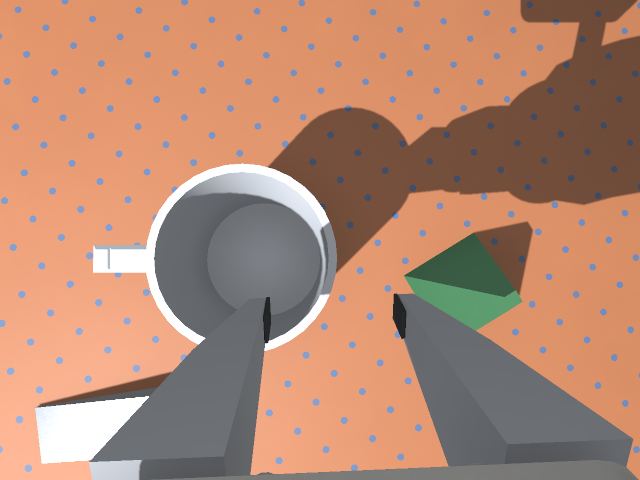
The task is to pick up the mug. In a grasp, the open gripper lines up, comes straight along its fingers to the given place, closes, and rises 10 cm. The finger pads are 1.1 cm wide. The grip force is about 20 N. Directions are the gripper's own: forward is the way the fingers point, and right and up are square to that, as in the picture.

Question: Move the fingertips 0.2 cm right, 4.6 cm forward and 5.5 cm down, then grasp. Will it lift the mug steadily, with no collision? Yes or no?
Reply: No
